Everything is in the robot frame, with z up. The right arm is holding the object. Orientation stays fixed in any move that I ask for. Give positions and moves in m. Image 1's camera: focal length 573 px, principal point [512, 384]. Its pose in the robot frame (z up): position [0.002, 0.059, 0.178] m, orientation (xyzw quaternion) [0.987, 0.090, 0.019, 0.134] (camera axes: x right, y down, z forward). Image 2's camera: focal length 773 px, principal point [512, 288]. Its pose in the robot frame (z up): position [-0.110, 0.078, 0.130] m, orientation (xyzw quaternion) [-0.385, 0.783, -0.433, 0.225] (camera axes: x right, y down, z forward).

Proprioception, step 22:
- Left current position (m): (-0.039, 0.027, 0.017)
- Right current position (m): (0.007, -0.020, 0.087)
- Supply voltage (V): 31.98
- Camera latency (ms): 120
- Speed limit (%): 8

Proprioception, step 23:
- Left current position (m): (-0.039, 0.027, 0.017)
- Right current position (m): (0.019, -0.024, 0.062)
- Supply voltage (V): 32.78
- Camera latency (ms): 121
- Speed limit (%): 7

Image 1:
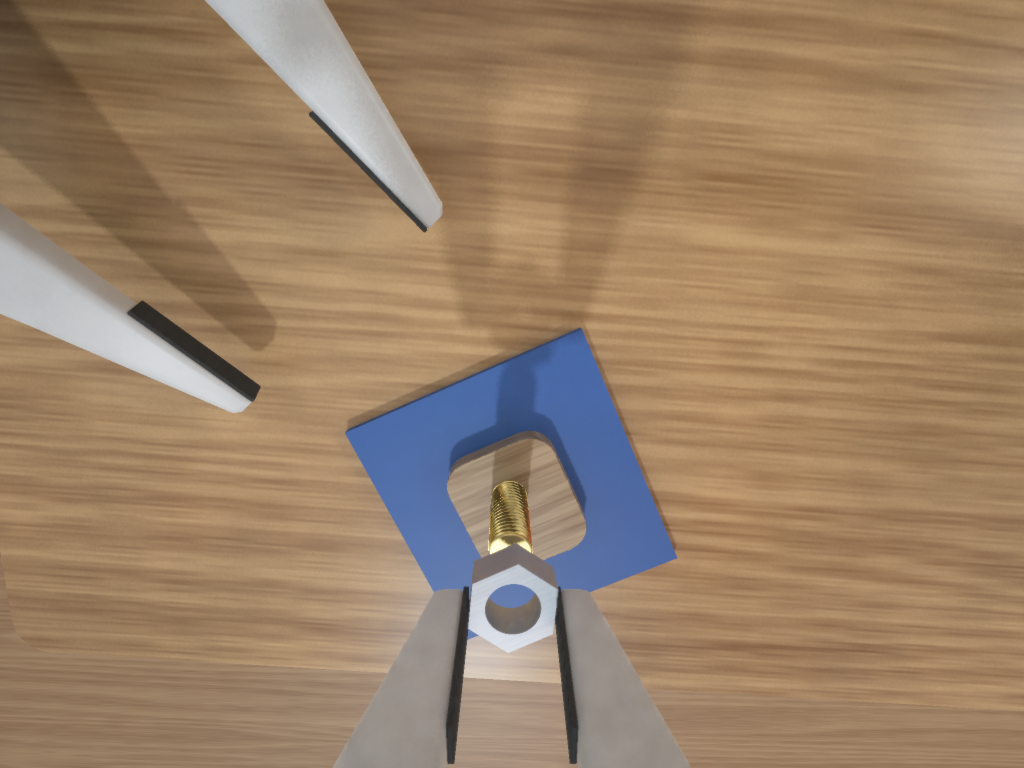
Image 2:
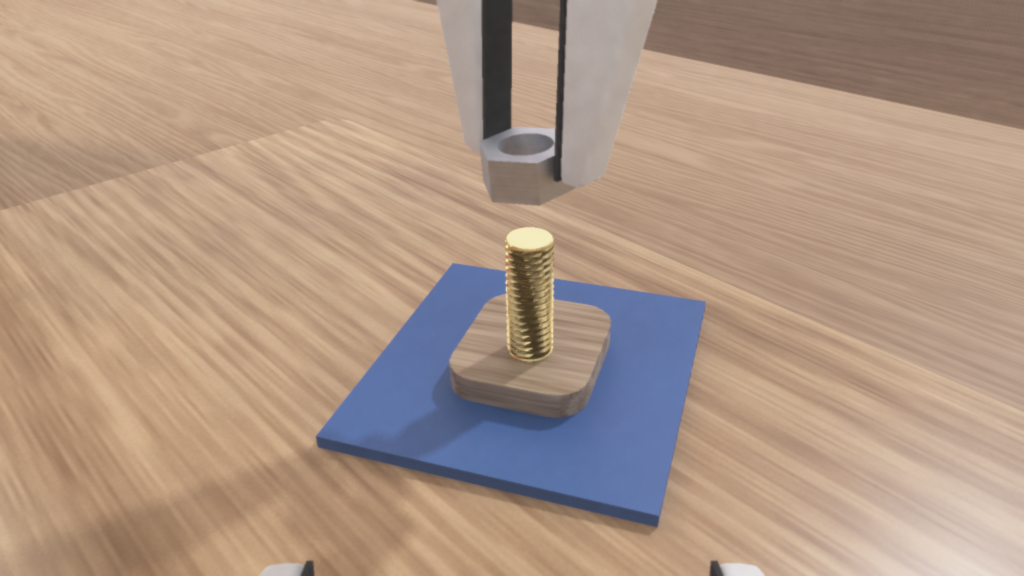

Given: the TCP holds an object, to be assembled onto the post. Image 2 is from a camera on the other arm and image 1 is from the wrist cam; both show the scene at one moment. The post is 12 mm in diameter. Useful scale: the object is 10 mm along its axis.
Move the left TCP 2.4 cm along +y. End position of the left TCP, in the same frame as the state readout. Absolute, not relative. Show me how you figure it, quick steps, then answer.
Now at (-0.039, 0.027, 0.017)
Move by (0.000, 0.024, 0.000)
x: -0.039 + 0.000 = -0.039
y: 0.027 + 0.024 = 0.051
z: 0.017 + 0.000 = 0.017
=> (-0.039, 0.051, 0.017)

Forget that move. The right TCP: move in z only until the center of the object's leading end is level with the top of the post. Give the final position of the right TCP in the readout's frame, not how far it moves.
(0.019, -0.024, 0.049)
